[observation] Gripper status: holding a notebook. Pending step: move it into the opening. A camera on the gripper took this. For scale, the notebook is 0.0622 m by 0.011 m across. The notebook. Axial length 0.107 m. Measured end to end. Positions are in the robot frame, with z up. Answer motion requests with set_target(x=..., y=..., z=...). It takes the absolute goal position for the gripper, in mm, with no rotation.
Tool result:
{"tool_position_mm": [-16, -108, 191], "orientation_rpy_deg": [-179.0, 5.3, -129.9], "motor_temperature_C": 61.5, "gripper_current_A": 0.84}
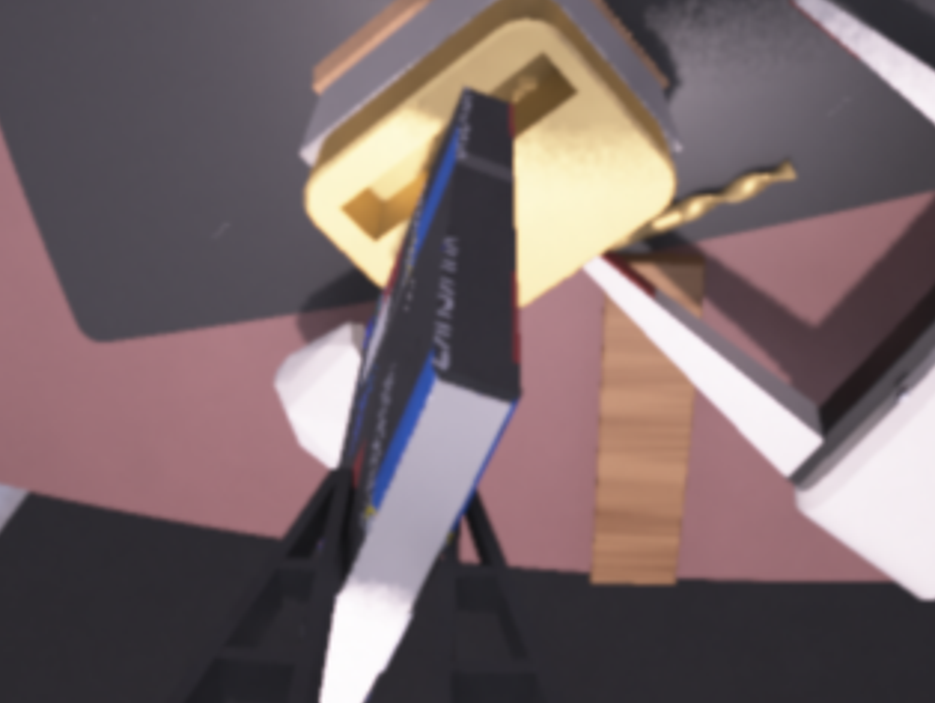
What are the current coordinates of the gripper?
[-16, -108, 191]
